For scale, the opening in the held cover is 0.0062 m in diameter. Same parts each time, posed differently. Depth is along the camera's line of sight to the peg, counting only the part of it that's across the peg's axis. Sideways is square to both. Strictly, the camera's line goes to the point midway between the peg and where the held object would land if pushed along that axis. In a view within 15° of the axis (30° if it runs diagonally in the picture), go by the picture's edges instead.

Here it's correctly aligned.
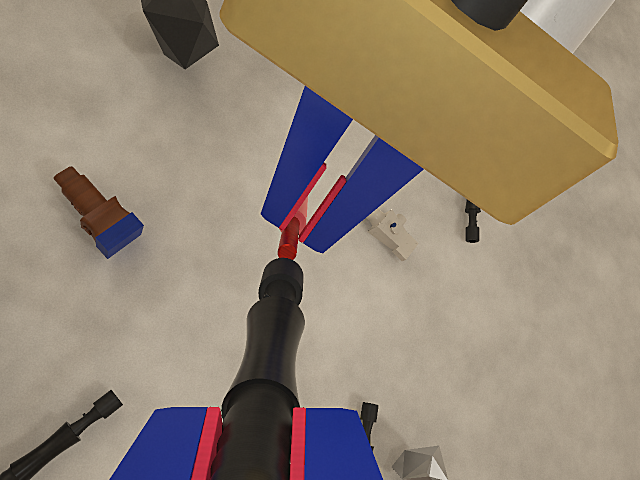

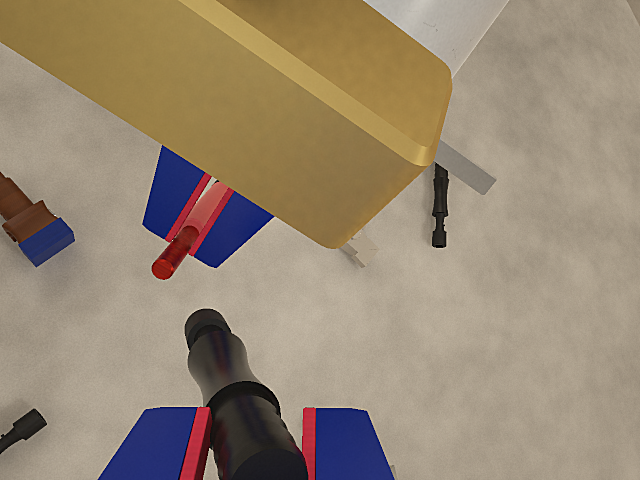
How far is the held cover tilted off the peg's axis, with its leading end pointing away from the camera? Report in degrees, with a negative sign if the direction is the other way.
21
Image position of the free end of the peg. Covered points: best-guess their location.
(161, 270)
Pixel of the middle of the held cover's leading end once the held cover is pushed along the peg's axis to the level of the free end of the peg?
(208, 321)
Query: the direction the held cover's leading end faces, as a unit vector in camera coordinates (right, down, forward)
[-0.32, -0.09, 0.94]
